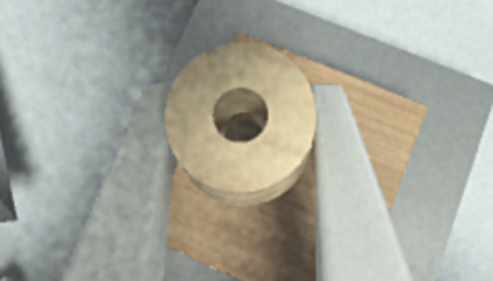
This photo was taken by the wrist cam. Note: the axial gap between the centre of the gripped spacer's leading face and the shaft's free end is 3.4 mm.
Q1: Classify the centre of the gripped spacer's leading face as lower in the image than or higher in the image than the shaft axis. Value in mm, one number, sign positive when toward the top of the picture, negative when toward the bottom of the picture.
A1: 0

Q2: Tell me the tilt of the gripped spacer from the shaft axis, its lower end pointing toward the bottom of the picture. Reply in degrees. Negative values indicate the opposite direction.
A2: 0
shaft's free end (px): [245, 141]
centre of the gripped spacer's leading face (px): [243, 136]
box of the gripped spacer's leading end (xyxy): [177, 71, 310, 205]
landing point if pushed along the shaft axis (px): [245, 141]
